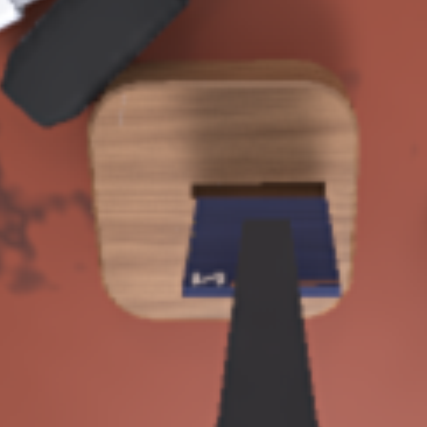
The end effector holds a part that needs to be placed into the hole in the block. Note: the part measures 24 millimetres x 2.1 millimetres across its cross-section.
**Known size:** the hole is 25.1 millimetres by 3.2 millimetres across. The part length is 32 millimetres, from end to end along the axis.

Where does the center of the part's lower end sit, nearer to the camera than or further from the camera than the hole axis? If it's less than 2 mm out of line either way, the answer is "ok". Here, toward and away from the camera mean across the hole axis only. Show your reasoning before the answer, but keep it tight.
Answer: Leading end at (261, 202), hole at (258, 190)
Gap along the axis ≈ 3.4 mm
Pushed straight in, it lands at (261, 195)
Its miss has a component of 4.7 px further from the camera
Scale that way ≈ 4.9 px/mm
Offset = 4.7 / 4.9 = 1.0 mm
Final answer: ok
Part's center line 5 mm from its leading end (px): (261, 214)
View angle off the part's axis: 25°
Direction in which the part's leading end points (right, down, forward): [0.00, -0.44, 0.90]
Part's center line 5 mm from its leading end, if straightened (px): (262, 214)
